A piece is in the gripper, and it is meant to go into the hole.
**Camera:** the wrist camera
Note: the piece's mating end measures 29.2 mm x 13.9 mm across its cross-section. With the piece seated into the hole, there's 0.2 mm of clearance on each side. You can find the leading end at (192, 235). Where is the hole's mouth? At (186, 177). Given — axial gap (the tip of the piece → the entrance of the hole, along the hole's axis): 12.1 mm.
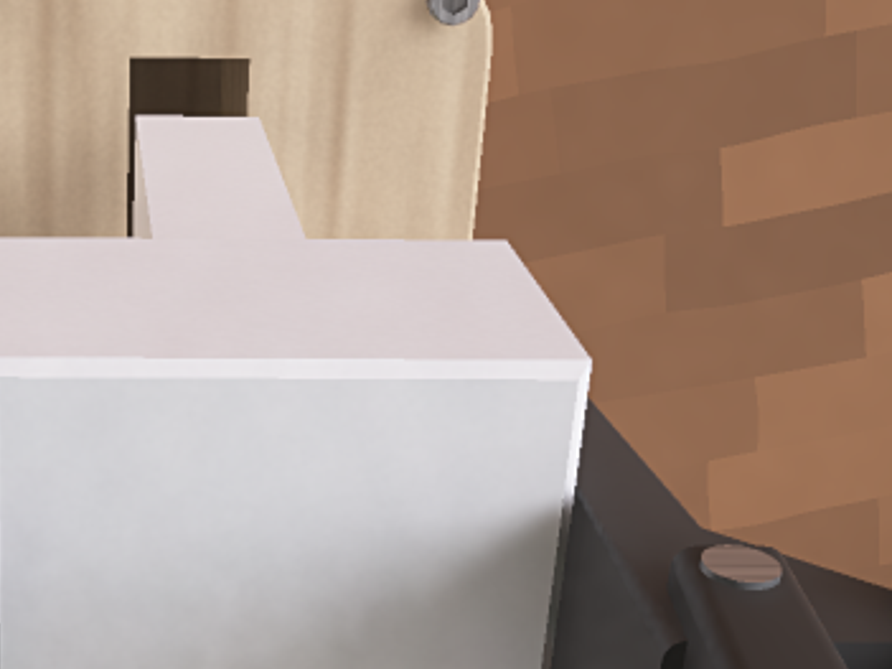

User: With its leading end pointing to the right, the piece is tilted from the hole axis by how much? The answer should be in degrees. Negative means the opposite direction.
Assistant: 0
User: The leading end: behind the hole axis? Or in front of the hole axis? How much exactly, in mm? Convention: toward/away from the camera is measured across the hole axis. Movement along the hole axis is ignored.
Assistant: 3 mm behind
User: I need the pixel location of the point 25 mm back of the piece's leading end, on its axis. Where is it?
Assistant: (208, 314)
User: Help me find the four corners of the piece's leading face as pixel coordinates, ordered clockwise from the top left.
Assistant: (145, 123), (246, 124), (236, 342), (140, 341)
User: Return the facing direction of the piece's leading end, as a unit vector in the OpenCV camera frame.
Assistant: [0.00, -0.39, 0.92]
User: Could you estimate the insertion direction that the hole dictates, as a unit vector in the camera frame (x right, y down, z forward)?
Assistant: [0.00, -0.39, 0.92]
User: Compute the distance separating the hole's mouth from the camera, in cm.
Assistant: 21.4 cm
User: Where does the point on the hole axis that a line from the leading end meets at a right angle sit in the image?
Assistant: (192, 208)
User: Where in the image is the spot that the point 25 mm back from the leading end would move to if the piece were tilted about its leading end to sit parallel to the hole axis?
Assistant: (208, 315)
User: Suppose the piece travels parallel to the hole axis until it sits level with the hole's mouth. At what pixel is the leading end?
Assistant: (185, 203)
